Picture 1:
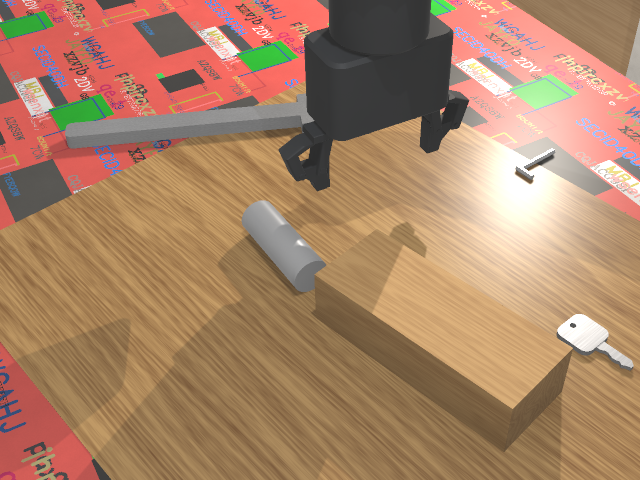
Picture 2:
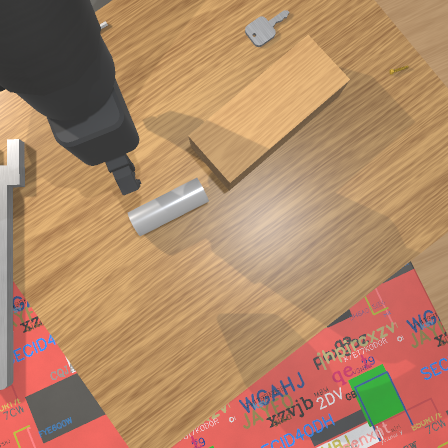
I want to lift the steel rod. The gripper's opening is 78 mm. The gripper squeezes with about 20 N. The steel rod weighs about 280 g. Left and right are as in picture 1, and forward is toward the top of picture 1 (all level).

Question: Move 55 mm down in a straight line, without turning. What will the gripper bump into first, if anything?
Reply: The table
